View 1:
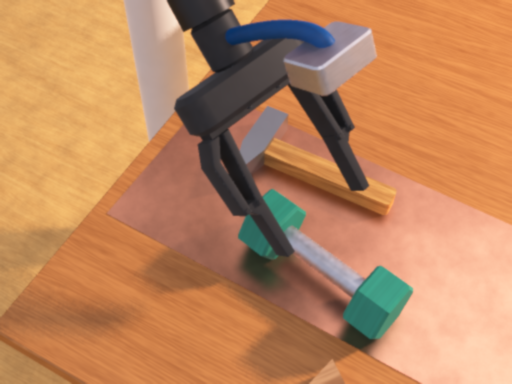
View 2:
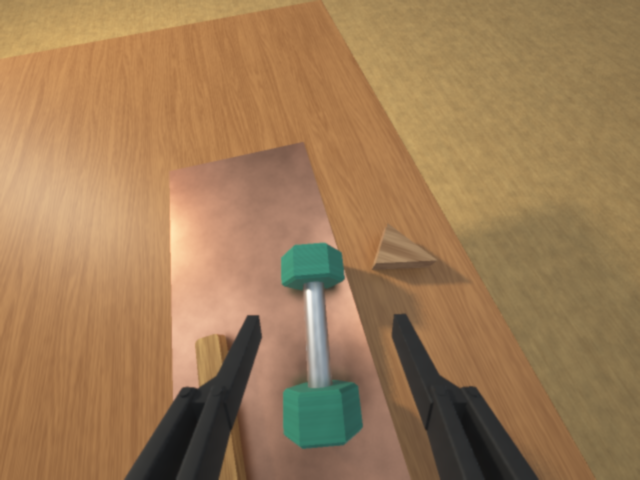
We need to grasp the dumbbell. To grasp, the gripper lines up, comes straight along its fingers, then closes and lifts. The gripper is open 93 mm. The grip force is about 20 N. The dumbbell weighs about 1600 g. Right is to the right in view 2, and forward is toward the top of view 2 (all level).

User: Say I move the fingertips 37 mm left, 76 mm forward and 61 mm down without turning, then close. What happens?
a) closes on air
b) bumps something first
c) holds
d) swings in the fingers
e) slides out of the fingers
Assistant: e
